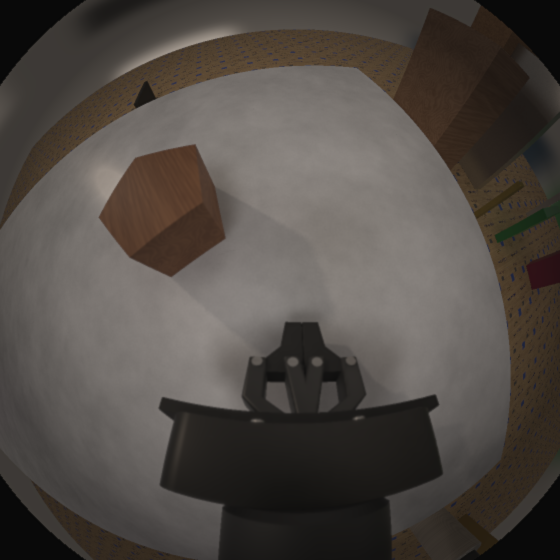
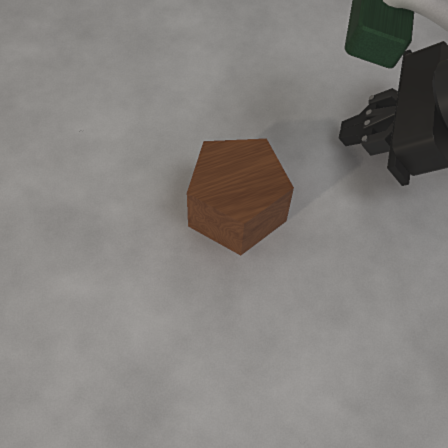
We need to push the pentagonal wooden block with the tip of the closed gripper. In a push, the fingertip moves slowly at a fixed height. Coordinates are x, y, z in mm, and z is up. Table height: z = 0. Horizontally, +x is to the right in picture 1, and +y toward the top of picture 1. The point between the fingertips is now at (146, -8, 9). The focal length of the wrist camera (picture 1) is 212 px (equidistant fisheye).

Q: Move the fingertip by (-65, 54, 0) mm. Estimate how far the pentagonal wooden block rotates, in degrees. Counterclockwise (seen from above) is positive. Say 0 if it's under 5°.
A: 0

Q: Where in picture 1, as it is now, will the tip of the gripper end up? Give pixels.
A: (193, 236)

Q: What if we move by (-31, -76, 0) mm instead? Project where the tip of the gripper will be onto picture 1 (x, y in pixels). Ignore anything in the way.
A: (246, 450)
